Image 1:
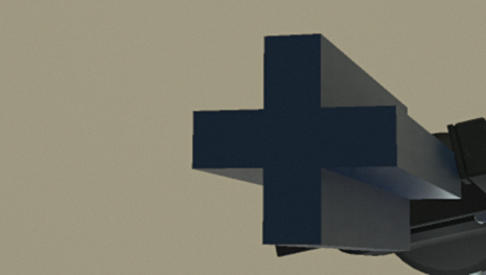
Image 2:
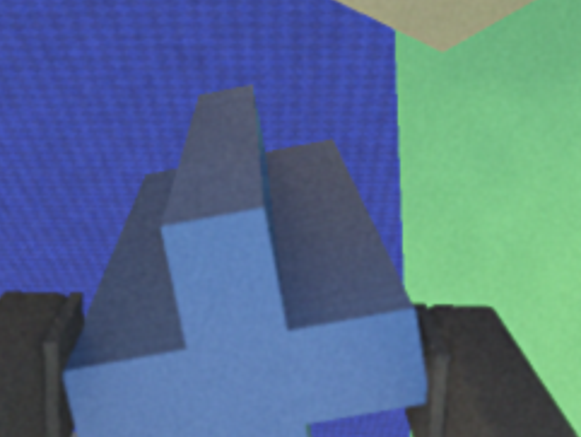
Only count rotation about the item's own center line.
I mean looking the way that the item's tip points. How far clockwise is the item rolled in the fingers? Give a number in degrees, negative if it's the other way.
-12
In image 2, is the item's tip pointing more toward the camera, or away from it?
Away
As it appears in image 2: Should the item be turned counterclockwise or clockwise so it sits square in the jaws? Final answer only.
Clockwise
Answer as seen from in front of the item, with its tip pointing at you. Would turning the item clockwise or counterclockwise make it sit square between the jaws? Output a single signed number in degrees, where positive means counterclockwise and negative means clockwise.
12
